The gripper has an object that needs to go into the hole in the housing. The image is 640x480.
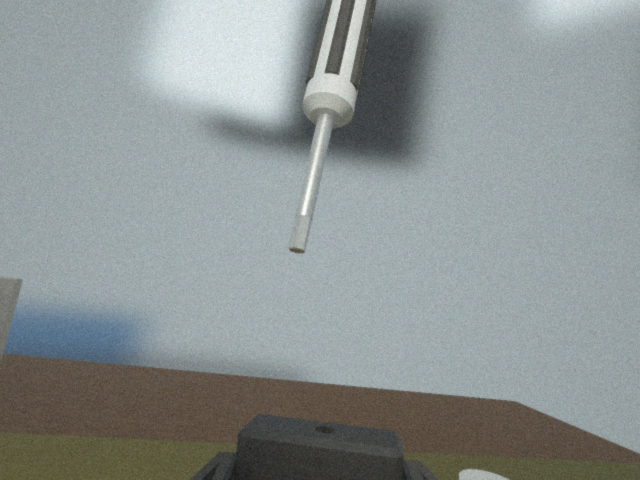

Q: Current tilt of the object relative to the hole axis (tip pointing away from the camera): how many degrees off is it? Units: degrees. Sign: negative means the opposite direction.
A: -9.7
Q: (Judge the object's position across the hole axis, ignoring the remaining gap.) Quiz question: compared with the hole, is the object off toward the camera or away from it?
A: Toward it
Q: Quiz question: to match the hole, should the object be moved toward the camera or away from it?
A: Away from it
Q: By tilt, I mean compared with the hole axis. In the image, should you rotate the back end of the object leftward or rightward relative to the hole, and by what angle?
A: Leftward, 8.0°
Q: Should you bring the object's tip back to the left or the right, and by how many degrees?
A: The right, 8.0°
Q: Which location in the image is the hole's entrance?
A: (325, 429)
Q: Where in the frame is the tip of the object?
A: (296, 251)
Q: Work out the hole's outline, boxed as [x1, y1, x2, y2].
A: [315, 426, 334, 433]
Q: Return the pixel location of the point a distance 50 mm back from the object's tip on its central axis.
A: (329, 104)
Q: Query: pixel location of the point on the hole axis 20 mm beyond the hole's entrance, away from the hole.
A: (328, 349)
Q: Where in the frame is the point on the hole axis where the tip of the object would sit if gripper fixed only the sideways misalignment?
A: (333, 253)
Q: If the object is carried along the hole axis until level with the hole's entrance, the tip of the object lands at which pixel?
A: (284, 429)
